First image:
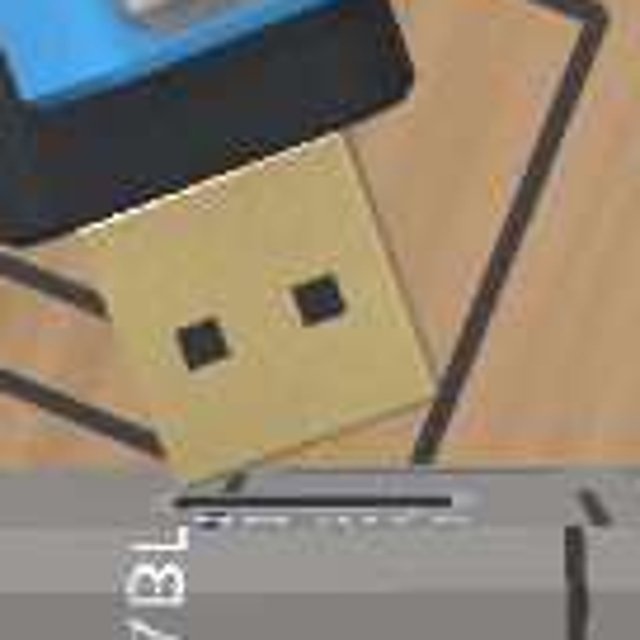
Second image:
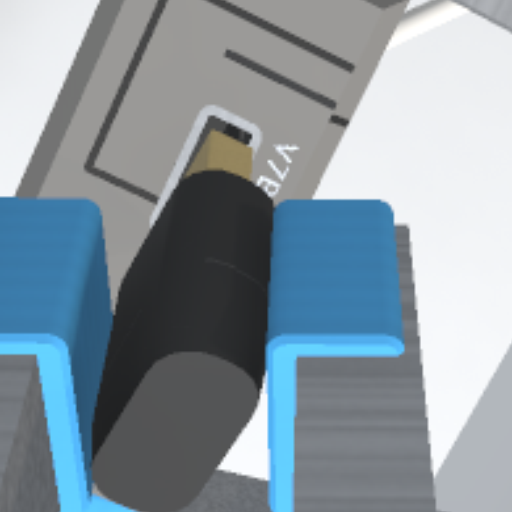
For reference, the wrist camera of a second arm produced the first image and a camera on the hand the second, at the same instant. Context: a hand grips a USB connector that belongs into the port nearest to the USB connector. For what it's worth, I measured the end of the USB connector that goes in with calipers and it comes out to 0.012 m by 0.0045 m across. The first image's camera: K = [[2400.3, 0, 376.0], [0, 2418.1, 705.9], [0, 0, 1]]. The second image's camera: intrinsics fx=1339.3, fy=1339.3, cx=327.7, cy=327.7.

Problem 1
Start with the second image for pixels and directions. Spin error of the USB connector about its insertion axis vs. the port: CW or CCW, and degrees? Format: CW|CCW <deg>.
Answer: CW 2

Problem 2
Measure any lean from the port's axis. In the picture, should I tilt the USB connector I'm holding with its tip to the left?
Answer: Yes

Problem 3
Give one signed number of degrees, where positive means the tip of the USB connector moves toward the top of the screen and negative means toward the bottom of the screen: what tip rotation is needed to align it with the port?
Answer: -21

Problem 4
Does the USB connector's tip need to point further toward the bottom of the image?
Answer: Yes

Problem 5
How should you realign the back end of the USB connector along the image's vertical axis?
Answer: Tilt it up

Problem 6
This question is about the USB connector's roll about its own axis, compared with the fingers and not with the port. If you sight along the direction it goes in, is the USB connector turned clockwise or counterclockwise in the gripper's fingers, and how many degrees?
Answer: Clockwise, 29 degrees

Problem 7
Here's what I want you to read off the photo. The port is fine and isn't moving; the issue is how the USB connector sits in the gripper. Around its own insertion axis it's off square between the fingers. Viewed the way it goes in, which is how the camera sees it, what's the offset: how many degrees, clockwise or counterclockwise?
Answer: 29 degrees clockwise

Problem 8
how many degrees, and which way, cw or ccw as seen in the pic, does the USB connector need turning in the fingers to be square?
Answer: 29° ccw
